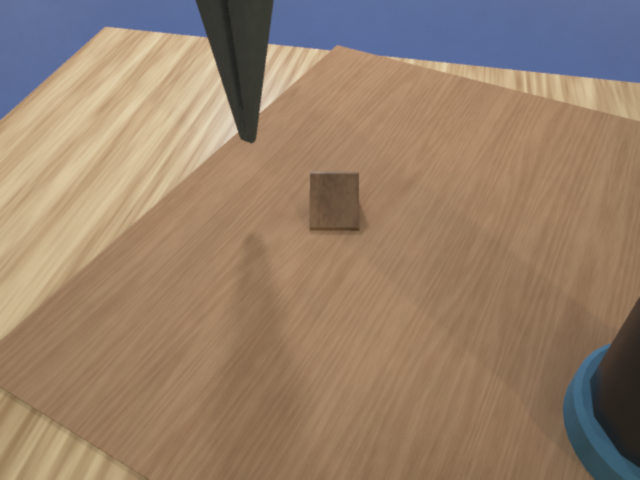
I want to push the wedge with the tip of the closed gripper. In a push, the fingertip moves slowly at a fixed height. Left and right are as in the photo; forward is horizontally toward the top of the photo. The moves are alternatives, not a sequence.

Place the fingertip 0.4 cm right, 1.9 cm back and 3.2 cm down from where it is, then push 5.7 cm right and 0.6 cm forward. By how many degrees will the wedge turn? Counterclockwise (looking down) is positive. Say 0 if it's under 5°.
-44

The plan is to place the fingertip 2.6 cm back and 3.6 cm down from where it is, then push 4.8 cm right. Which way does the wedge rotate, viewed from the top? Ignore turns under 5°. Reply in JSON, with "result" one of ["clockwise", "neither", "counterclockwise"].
{"result": "neither"}

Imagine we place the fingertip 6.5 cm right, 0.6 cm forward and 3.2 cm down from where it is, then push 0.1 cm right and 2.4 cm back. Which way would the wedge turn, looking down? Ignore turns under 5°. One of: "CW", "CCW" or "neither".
CW

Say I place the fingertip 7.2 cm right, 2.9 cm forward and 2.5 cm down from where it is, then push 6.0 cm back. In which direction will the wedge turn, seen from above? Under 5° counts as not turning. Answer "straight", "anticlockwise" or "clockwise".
clockwise

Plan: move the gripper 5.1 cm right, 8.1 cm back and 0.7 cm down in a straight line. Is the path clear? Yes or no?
Yes

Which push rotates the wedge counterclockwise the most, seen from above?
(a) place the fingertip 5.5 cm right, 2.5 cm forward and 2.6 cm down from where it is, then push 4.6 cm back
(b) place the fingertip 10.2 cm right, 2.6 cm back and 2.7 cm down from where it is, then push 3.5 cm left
(a)

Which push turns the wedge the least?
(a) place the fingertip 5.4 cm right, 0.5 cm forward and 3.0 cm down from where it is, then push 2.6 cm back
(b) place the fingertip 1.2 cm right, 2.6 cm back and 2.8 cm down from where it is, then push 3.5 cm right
(b)
